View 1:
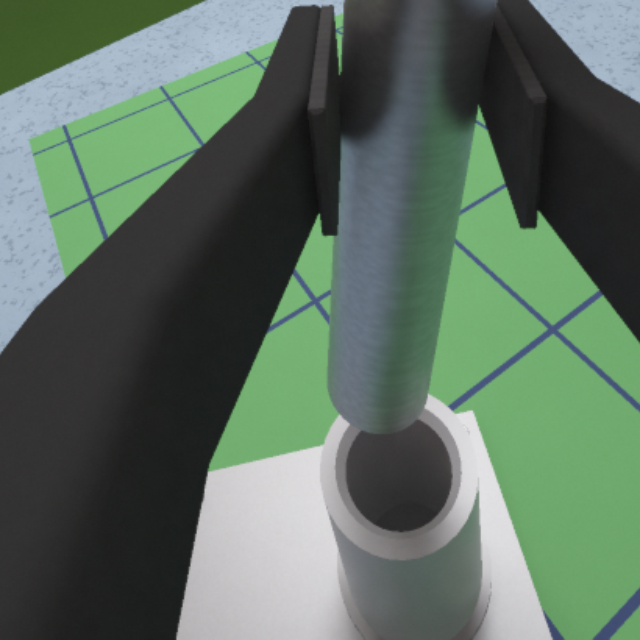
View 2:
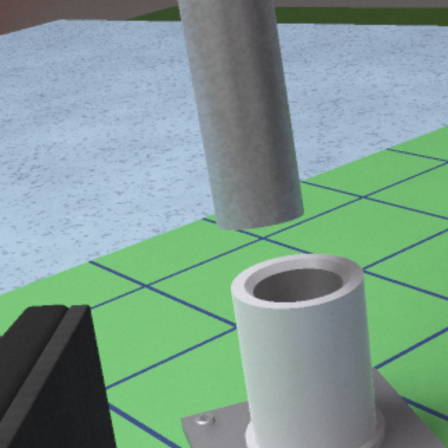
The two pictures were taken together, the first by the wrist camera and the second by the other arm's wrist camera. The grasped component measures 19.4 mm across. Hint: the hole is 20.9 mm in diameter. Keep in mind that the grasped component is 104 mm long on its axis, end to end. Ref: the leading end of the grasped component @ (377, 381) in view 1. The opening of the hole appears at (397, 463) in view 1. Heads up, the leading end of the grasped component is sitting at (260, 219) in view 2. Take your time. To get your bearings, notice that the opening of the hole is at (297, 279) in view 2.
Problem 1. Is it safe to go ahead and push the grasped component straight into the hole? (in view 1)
Not yet. Tilt the grasped component's back end 9.8 degrees to the left, pivoting on its tip. Move the grasped component 1.2 mm to the right and 6.8 mm toward the viewer. Then push it straight in.
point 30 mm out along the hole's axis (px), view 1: (382, 370)
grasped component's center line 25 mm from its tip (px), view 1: (387, 292)
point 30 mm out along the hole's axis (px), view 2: (281, 151)
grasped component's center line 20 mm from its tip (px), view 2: (246, 127)
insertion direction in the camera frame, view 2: [0.11, 0.88, 0.46]
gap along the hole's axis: 16.3 mm
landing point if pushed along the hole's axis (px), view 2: (270, 287)
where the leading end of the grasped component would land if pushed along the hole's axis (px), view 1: (385, 429)
